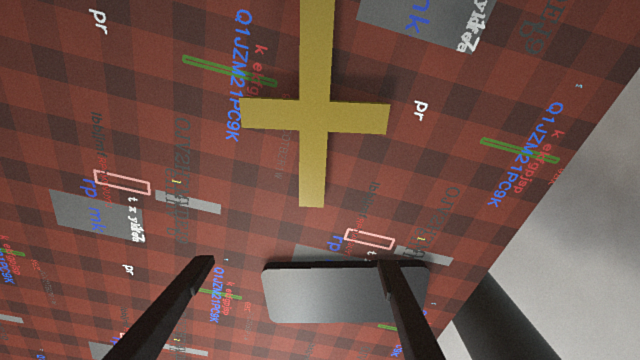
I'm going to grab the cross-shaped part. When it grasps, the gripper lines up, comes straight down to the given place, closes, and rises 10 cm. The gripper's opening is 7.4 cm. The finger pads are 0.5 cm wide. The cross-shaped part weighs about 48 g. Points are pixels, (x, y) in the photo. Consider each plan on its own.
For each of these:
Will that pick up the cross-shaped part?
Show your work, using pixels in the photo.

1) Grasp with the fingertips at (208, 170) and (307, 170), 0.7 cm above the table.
Way in: a finger hits the cross-shaped part at (308, 171).
Answer: No

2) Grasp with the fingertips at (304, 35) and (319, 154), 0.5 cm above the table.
Way in: a finger hits the cross-shaped part at (322, 160).
Answer: No

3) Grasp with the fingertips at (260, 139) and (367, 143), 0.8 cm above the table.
Way in: clear.
The fingers overlap it by 0.6 cm from their tips.
Width at the pads: 1.7 cm
Once gripped, the pads press on it head-on.
Weight: about 48 g
Center of mass: (314, 114), 1.8 cm horizontally from the middle of where it's gripped
The pads can hold that.
Answer: Yes

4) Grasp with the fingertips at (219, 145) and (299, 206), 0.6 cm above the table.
Way in: clear.
Between the pads: nothing. They close 0.1 cm to the side of it.
Answer: No
